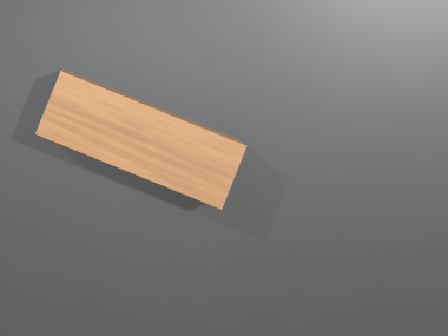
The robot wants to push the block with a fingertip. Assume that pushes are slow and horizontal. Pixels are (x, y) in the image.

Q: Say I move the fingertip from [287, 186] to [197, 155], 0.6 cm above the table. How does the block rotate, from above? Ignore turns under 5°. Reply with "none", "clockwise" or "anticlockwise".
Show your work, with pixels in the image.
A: In the image, it goes mostly left.
The center of mass is at [139, 136].
The push's line passes through the center of mass.
Pushing left, through the center of mass, slides it with almost no turn.
Answer: none
